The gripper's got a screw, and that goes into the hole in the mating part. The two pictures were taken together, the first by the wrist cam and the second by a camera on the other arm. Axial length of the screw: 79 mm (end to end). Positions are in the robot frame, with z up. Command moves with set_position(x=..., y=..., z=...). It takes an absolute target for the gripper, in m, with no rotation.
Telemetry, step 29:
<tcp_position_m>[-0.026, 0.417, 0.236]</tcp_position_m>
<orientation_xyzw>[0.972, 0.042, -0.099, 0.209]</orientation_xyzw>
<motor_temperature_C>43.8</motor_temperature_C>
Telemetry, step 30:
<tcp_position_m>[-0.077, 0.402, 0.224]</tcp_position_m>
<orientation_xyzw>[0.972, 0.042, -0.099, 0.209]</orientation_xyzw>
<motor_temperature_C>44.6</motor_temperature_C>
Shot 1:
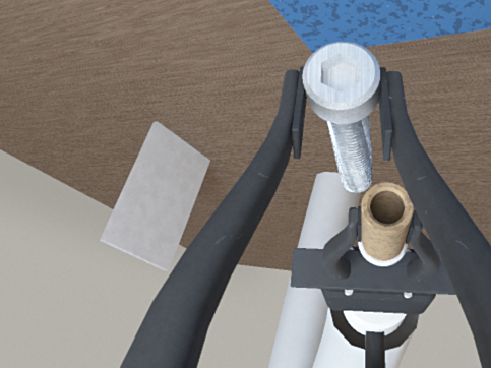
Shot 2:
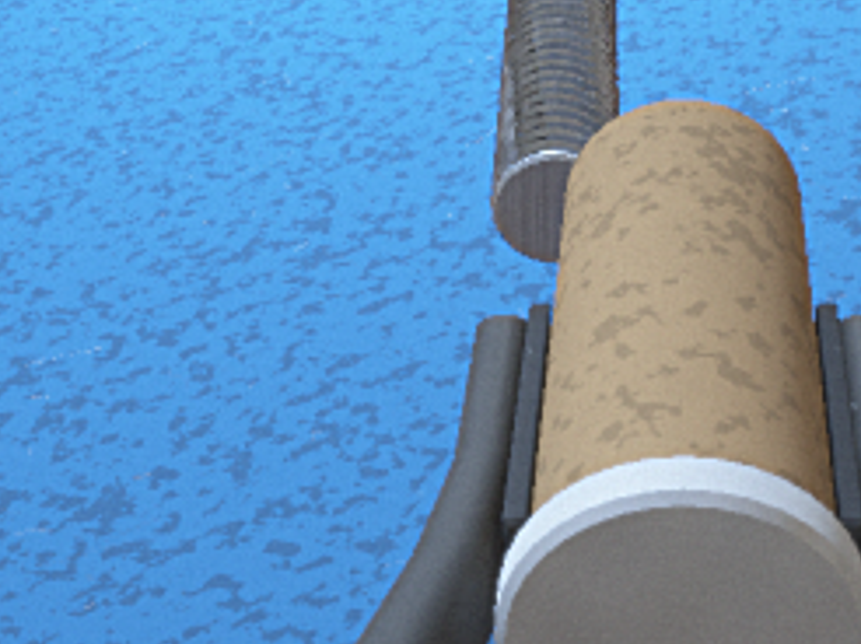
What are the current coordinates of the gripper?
[-0.077, 0.402, 0.224]
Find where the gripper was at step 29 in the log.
[-0.026, 0.417, 0.236]
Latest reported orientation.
[0.972, 0.042, -0.099, 0.209]
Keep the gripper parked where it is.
set_position(x=-0.077, y=0.402, z=0.224)
